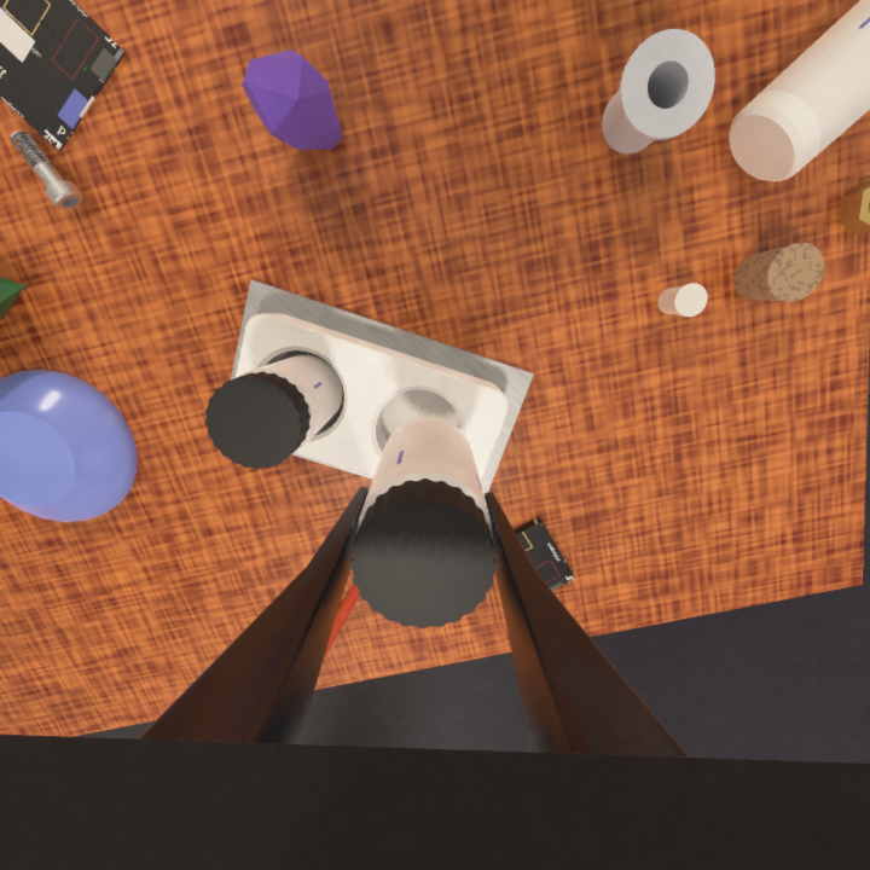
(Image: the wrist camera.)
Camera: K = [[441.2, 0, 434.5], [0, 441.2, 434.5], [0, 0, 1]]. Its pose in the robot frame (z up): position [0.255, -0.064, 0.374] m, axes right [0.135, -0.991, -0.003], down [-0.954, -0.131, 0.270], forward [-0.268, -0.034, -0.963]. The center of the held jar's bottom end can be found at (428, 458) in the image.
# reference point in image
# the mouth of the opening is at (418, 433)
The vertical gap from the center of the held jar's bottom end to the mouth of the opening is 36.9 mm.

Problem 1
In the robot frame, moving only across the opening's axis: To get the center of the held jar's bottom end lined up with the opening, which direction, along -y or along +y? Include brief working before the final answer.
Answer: Move right ≈ -5.2 mm, along [0.03, -1.00, 0.00]
Move to the far side ≈ 0.5 mm, along [-1.00, -0.03, 0.00]
y: -5.2 × -1.0 + 0.5 × -0.03 = 5.2 mm
So: +y

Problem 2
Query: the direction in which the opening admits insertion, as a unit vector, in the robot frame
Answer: [0.00, 0.00, -1.00]

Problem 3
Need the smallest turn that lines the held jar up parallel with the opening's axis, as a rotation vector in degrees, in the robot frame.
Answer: [0, 0, 0]

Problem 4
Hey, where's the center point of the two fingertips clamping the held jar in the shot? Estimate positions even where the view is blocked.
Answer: (426, 502)

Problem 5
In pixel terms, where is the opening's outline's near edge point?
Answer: (422, 390)

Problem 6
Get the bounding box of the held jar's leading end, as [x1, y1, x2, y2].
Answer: [389, 420, 467, 495]

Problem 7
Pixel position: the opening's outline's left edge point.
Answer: (375, 428)

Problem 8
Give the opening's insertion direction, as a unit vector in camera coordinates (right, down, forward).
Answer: [0.00, -0.27, 0.96]

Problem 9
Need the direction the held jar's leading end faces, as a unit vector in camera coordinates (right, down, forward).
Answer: [0.00, -0.27, 0.96]

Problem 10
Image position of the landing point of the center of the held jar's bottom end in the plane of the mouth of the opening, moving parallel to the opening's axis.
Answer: (429, 433)
